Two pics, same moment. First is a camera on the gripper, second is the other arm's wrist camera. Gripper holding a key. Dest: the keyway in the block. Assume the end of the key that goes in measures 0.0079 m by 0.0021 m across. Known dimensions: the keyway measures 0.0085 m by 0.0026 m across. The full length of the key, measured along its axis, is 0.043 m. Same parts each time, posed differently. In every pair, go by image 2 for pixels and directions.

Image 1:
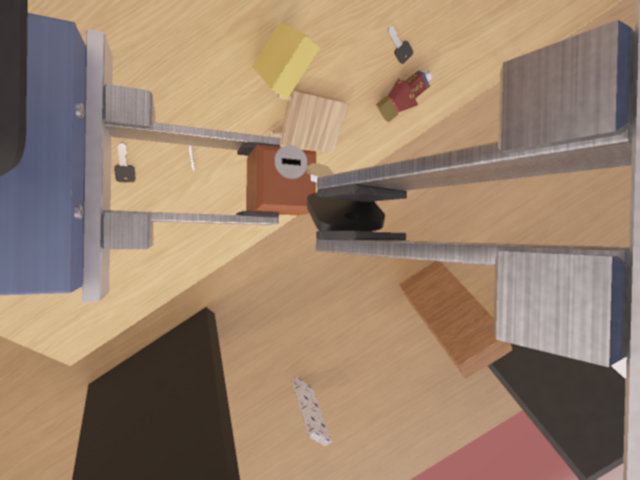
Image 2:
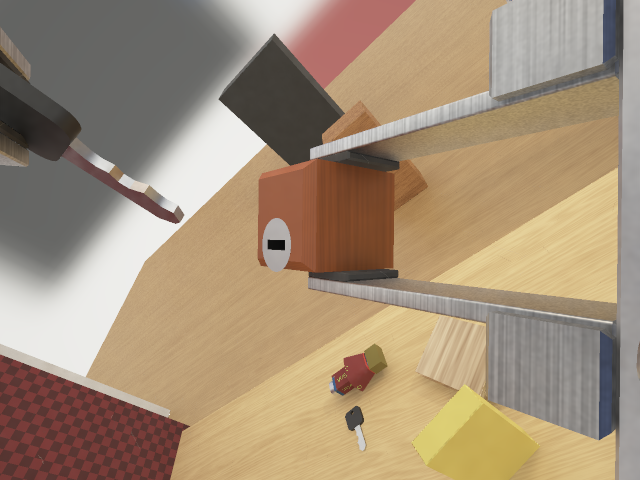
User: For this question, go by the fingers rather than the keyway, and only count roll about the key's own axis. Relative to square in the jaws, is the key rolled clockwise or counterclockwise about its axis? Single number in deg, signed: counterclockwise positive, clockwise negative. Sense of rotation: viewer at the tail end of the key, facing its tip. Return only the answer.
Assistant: 8
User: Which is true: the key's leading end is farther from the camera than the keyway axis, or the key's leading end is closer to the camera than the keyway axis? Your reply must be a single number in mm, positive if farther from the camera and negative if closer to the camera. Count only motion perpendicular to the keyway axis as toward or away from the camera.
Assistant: 3
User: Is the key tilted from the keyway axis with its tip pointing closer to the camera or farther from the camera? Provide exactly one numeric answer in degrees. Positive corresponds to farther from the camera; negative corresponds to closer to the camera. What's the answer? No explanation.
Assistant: 1
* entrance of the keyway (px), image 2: (275, 244)
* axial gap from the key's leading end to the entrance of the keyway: 24 mm

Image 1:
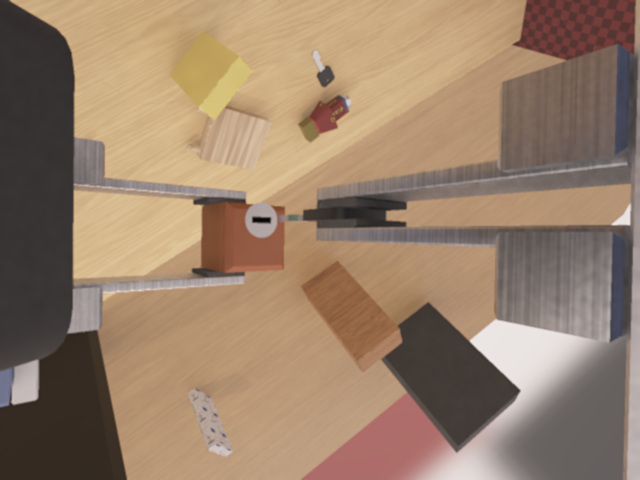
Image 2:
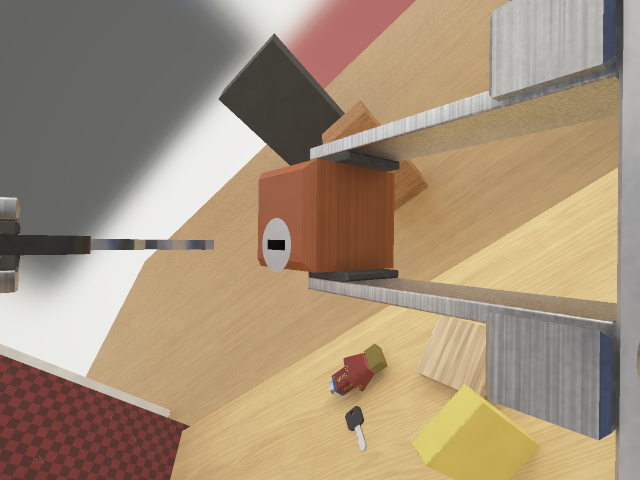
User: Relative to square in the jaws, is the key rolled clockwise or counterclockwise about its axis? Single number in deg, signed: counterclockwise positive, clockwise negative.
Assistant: 0
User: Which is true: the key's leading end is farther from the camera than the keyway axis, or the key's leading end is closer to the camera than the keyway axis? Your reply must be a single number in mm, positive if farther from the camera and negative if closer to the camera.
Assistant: 0
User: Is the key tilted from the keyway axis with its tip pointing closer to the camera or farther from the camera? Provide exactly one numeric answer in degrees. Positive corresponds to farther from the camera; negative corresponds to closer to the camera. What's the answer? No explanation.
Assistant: 0
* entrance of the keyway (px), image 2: (275, 244)
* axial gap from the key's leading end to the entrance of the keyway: 17 mm
